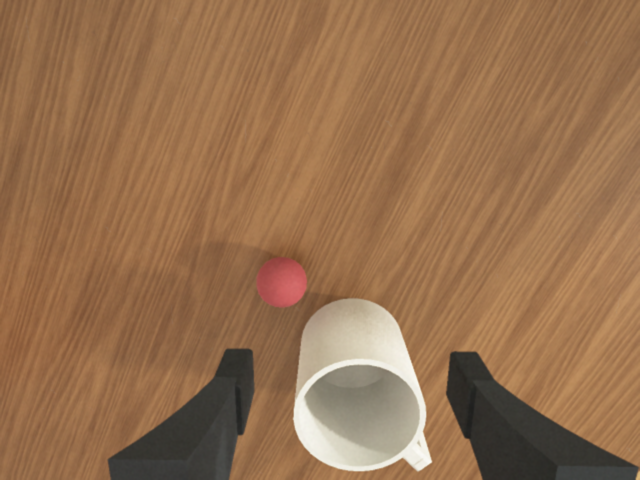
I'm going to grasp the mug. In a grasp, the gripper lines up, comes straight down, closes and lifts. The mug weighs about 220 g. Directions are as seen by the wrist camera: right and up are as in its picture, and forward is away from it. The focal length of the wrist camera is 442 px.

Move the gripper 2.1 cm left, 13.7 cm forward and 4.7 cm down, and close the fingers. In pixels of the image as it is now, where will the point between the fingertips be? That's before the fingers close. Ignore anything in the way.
[304, 381]

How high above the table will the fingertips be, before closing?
5.8 cm

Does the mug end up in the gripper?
Yes.

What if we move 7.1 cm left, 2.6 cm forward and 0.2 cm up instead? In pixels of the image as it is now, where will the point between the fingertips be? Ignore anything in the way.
[179, 348]

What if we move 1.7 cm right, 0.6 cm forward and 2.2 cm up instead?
[393, 309]

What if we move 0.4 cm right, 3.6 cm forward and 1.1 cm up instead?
[353, 324]

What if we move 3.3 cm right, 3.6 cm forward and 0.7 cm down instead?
[419, 363]

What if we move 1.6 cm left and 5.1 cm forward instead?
[310, 340]

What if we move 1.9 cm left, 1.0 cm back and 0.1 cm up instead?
[298, 377]

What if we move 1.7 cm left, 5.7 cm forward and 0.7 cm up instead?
[307, 325]

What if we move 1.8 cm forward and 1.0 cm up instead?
[347, 333]
